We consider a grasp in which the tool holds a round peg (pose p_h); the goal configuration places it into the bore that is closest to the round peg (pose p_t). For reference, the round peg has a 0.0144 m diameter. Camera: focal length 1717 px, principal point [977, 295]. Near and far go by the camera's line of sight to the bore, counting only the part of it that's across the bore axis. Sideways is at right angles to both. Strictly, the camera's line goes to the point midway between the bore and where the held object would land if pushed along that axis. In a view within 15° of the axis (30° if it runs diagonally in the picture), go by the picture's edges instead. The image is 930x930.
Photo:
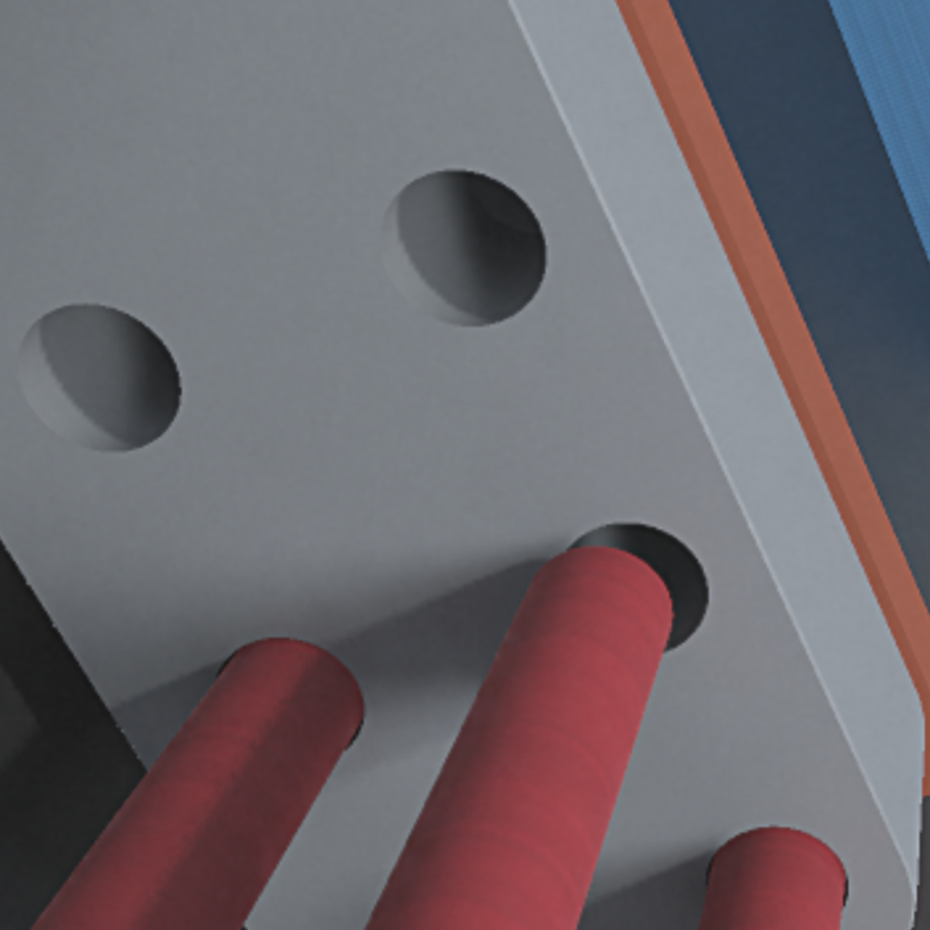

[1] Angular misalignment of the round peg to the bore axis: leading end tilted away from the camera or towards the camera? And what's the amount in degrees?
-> 0.0°
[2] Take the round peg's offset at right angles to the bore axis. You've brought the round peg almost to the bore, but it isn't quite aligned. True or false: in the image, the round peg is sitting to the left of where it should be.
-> True
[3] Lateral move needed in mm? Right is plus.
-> 2.3 mm
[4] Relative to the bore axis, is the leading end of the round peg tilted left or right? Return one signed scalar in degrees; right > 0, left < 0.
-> 0.0
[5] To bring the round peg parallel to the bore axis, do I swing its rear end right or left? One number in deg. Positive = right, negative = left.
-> 0.0
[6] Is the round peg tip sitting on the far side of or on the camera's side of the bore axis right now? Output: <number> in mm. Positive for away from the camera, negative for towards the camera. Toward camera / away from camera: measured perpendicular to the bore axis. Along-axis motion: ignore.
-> 2.0
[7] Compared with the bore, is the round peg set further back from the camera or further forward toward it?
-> Further back
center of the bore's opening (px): [631, 590]
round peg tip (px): [599, 610]
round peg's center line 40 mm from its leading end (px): [491, 883]
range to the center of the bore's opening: 17.6 cm
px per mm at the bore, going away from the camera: 8.8
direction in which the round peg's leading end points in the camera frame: [0.00, -0.35, 0.94]
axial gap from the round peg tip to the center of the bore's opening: 2.2 mm
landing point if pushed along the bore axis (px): [604, 599]
